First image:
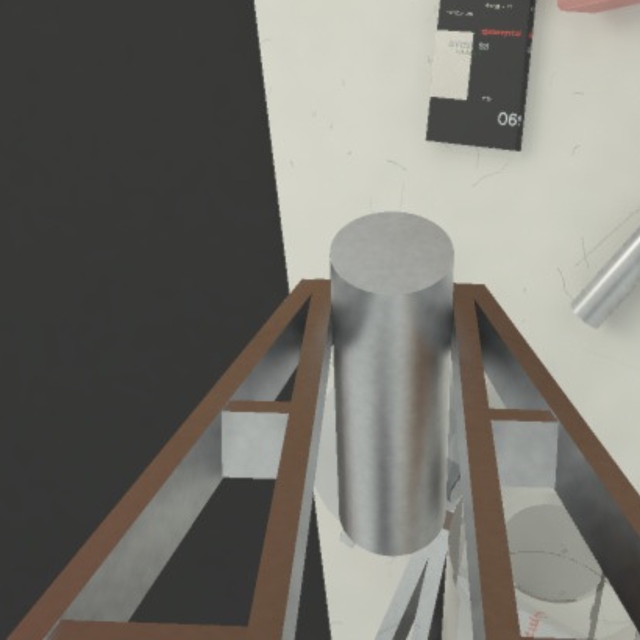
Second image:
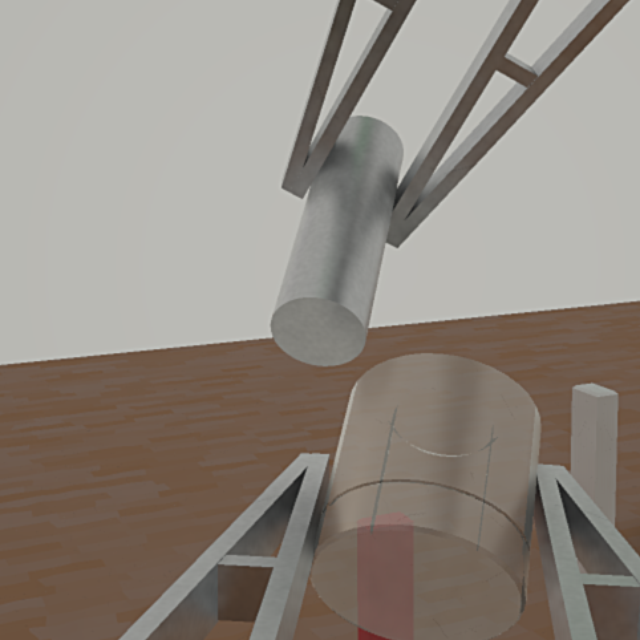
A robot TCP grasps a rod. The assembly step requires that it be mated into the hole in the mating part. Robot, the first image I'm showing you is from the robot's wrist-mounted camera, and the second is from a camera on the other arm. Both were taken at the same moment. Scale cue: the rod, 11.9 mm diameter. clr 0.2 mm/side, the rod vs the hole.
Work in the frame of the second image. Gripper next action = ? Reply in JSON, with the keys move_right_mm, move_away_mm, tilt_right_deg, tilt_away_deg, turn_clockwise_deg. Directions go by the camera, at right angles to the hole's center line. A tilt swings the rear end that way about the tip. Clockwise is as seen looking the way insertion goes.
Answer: {"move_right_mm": 17.4, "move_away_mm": 5.5, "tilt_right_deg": 2, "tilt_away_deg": -2, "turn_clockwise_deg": 0}
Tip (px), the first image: [392, 510]
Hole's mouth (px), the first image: [553, 545]
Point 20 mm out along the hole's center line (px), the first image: [569, 430]
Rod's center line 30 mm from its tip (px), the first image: [391, 313]
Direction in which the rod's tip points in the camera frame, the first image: [0.01, 0.83, 0.56]
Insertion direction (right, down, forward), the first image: [0.00, 0.80, 0.59]
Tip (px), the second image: [317, 332]
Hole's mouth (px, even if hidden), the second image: [443, 419]
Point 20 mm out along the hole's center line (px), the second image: [462, 304]
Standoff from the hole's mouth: 4.4 mm
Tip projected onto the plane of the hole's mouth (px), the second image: [310, 359]
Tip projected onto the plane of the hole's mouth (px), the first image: [391, 534]
